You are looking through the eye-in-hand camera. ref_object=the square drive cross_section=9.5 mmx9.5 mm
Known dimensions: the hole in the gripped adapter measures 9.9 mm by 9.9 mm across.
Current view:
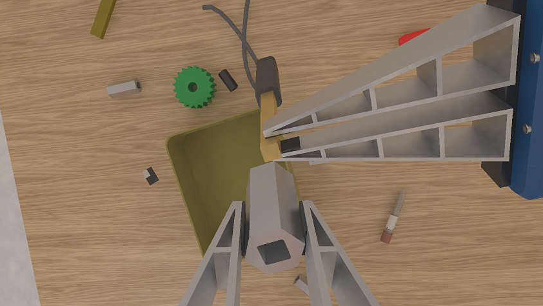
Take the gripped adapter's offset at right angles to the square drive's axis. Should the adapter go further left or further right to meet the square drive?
right
